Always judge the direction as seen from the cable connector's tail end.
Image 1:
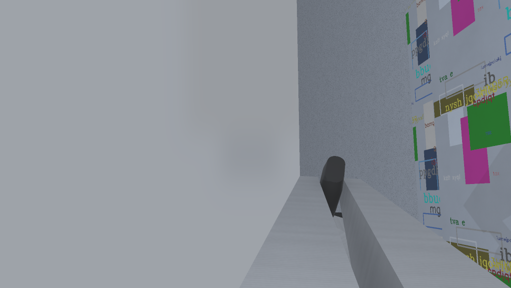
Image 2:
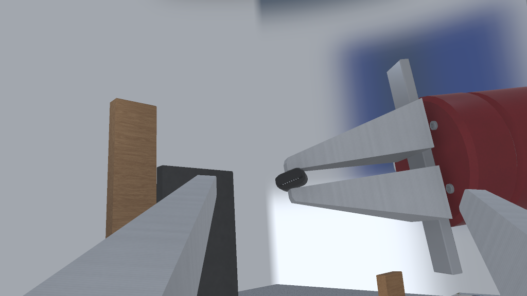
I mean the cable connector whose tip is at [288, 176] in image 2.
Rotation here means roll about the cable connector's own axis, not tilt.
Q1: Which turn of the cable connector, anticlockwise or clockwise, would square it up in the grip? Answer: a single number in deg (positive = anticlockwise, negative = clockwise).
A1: 13
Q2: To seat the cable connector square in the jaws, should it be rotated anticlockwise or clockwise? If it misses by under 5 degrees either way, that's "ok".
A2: anticlockwise
